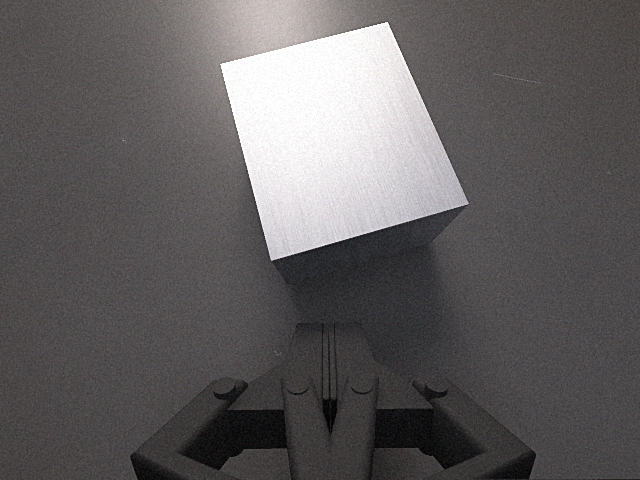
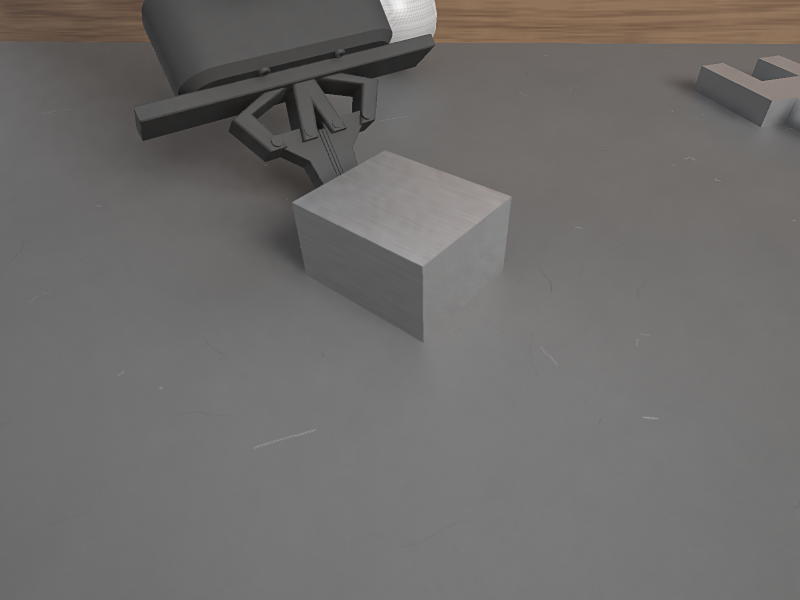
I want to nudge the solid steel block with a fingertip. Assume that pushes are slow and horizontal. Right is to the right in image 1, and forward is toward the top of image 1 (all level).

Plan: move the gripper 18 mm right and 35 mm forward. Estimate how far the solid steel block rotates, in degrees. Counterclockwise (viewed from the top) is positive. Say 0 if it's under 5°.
13
